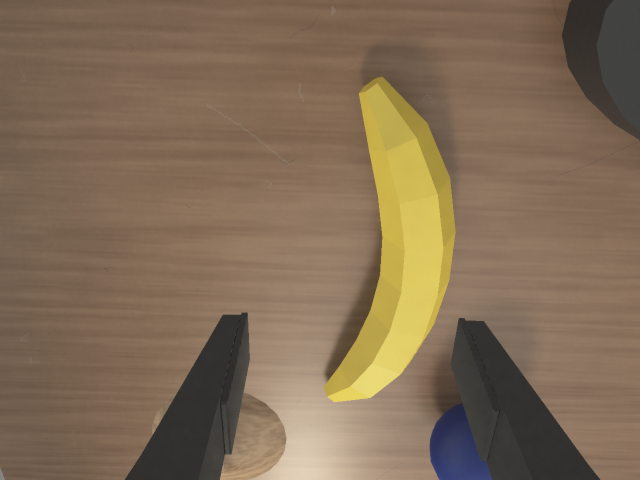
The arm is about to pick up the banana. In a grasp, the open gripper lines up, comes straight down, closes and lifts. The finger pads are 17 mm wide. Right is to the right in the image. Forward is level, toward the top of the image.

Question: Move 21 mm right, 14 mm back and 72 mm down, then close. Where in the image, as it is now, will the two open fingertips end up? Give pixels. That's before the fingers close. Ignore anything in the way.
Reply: (322, 255) and (461, 259)

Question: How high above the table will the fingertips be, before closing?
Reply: 5 mm

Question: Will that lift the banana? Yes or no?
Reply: Yes
